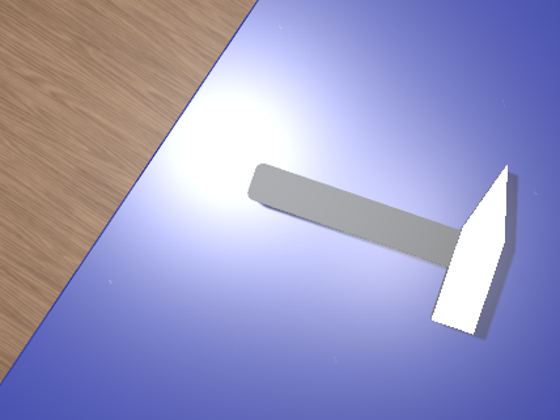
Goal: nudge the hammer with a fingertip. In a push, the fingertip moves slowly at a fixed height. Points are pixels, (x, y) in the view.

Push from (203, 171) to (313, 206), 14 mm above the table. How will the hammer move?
It slides along with almost no turn.
